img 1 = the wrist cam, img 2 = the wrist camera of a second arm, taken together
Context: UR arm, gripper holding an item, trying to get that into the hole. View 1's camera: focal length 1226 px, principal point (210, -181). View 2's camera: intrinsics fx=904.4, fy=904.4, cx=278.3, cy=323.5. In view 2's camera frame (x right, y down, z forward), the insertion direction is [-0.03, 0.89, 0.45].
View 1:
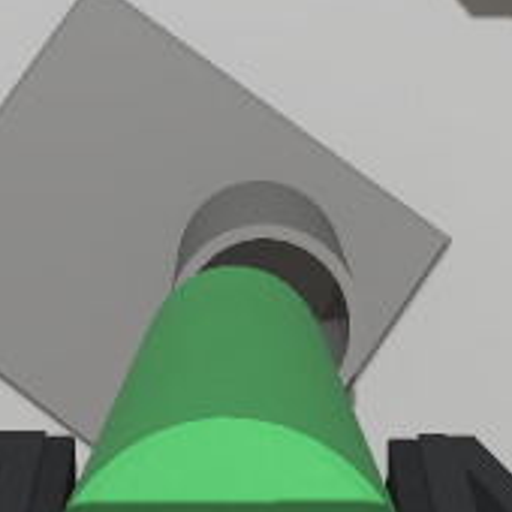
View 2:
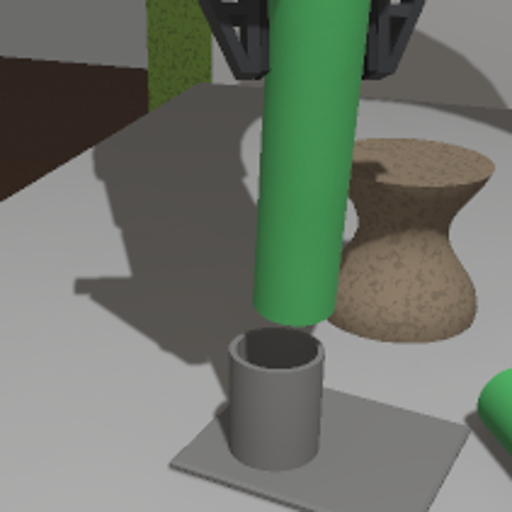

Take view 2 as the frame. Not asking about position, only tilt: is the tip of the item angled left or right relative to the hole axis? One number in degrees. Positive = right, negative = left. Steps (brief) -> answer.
Tip at (293, 302)
50 mm back along its center line: (310, 109)
If it were straight, that would be at (303, 99)
The difference has a component of 7.2 px right
At about 4.56 px/mm, that's 7.2 / 4.56 = 1.6 mm
Its tail end leans asin(1.6 / 50) = 2° that way, so its tip points left
Answer: -2

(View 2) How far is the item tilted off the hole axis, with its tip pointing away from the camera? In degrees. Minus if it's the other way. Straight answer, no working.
8

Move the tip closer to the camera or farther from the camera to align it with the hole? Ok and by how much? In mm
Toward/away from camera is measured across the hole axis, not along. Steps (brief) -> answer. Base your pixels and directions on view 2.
View 2: tip at (293, 302), hole at (277, 348)
View 1: tip at (234, 362), hole at (265, 325)
Let g be the gap along the axis, d the offset away from view 2's camera, and s the offset to the right in view 2
s ≈ 3.7 mm
In view 2 it looks 11.7 mm out along the axis: 0.88 g + 0.47 d = 11.7
In view 1 it looks 3.5 mm out along the axis: 0.28 g + 0.92 d - 0.27 s = 3.5
Solving: g = 12.8 mm, d = 1.0 mm
Answer: 1.0 mm closer
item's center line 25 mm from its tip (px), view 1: (233, 411)
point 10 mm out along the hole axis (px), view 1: (267, 352)
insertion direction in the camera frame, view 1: [0.02, 0.11, 0.99]
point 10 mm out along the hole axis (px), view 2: (278, 313)
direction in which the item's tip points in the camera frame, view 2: [-0.06, 0.82, 0.57]
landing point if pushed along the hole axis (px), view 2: (291, 347)
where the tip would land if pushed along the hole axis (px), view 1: (234, 327)
